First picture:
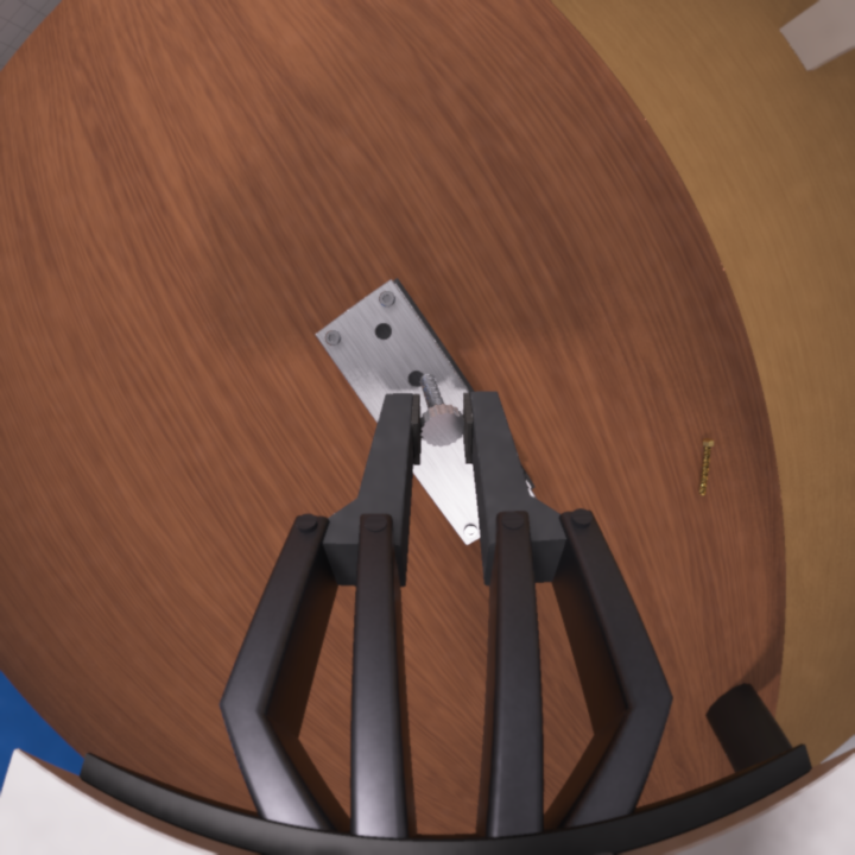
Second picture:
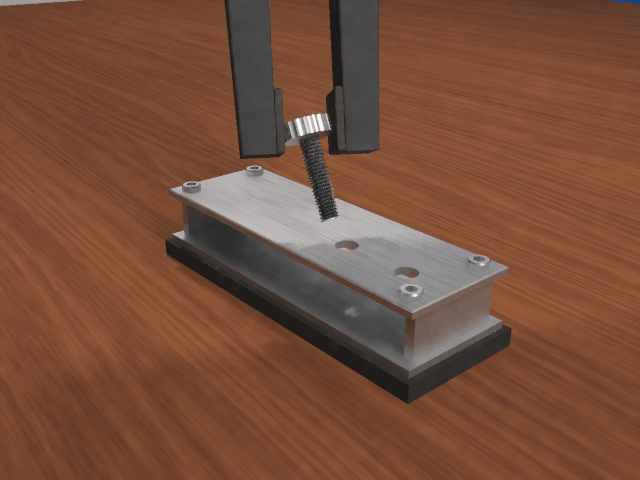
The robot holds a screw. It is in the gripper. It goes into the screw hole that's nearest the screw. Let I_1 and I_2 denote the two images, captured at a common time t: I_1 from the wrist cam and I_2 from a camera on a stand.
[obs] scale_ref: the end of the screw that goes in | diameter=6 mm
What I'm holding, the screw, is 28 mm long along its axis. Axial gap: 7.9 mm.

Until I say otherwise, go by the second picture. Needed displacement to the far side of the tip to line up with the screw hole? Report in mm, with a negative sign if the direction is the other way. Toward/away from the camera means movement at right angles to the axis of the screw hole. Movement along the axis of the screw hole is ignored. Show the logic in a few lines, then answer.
Tip at (330, 220), screw hole at (346, 245)
Gap along the axis ≈ 7.9 mm
Pushed straight in, it lands at (330, 247)
Its miss has a component of 1.9 px to the near side
Scale that way ≈ 1.5 px/mm
Offset = 1.9 / 1.5 = 1.3 mm
Final answer: 1.3

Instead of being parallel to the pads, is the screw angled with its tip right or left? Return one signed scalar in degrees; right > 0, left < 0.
11

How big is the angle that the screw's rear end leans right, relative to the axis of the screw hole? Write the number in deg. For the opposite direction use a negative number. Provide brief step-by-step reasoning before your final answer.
Tip at (330, 220)
20 mm back along its center line: (311, 149)
If it were straight, that would be at (331, 149)
The difference has a component of 20.2 px left
At about 3.77 px/mm, that's 20.2 / 3.77 = 5.4 mm
Its rear end leans asin(5.4 / 20) = 16° that way, so its tip points right
Final answer: -16

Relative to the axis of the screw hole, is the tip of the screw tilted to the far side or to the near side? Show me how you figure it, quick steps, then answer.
If it were straight, the screw would be seen about 68° from end-on
It's seen about 93° from end-on
Its rear end leans 93 - 68 = 25° to the far side, so its tip points to the near side
Final answer: Near side
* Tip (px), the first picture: (427, 380)
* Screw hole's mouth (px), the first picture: (416, 379)
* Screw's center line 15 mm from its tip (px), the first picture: (435, 405)
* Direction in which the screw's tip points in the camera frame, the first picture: [-0.18, -0.66, 0.73]
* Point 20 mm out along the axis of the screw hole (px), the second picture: (347, 176)
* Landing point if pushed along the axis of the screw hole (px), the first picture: (428, 377)

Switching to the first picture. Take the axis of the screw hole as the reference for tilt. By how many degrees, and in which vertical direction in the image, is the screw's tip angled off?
27° up

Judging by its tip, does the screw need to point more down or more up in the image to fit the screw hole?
down
